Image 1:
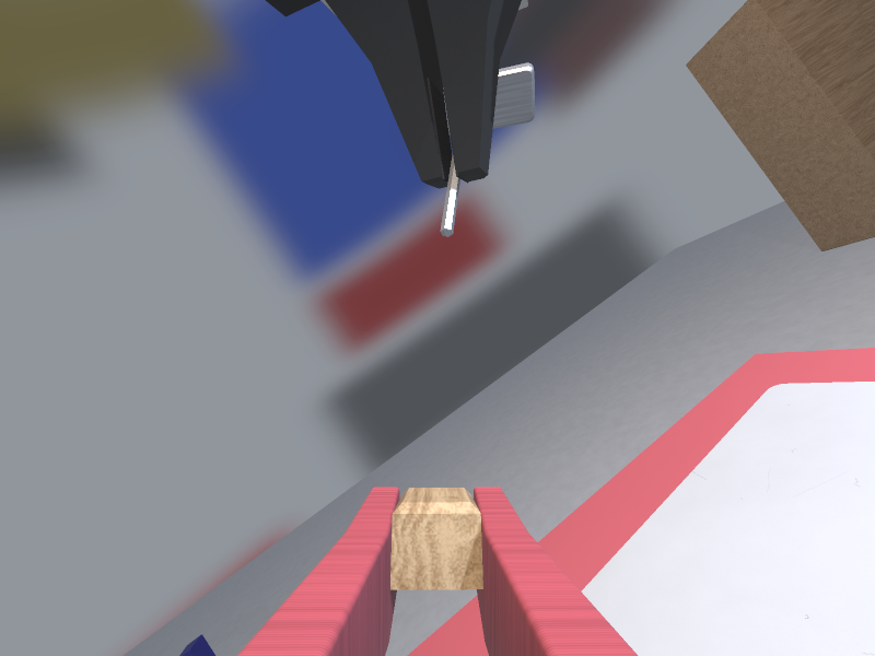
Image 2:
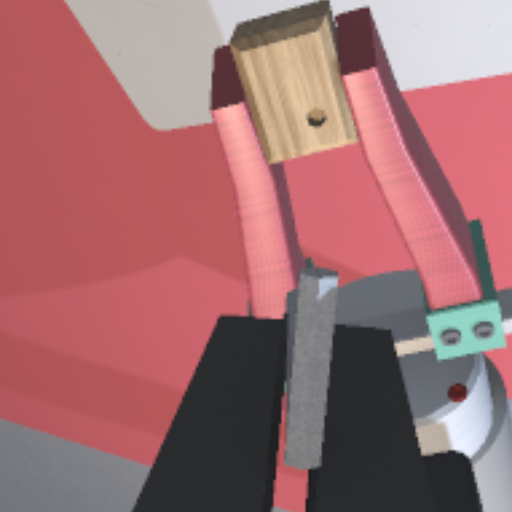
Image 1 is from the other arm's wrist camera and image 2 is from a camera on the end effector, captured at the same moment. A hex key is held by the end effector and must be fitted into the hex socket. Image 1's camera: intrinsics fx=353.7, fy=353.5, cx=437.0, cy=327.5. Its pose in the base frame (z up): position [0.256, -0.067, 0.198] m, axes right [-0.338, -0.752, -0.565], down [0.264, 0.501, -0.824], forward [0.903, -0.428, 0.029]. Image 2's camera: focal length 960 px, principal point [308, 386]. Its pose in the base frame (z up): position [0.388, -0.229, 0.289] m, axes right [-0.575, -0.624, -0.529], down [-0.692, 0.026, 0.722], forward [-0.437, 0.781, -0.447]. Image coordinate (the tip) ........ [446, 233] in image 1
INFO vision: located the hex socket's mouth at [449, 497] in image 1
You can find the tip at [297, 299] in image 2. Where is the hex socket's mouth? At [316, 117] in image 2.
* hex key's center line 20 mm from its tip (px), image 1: [453, 184]
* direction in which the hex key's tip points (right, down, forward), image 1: [-0.12, 0.88, -0.46]
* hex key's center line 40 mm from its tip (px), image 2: [302, 416]
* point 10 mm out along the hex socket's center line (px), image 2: [314, 135]
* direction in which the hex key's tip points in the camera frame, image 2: [-0.02, -0.37, 0.93]
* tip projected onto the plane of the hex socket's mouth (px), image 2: [319, 125]
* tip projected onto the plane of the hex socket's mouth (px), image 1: [449, 498]

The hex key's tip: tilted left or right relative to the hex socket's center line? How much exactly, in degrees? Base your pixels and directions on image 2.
left, 3°

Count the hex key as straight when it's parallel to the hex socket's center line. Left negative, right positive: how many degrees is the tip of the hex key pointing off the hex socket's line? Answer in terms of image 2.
-3°

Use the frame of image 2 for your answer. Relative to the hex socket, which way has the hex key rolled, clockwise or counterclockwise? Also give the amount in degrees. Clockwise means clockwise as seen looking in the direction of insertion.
Can't tell exactly from this view: probably between 42° clockwise and 8° clockwise. I'd look again from closer, or from another side.

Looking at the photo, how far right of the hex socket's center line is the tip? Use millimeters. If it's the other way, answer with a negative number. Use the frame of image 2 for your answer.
0.7

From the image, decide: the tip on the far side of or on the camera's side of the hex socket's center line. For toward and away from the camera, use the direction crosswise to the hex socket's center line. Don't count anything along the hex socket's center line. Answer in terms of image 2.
far side

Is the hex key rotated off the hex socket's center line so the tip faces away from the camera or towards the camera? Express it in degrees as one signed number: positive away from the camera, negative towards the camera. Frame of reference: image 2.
13

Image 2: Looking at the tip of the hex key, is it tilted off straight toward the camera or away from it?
Away

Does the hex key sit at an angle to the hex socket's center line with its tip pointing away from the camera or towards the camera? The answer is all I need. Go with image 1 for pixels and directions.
towards

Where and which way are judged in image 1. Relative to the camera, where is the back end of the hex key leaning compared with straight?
Away from the camera

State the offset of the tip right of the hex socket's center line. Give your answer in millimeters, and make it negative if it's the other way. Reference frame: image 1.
0.1
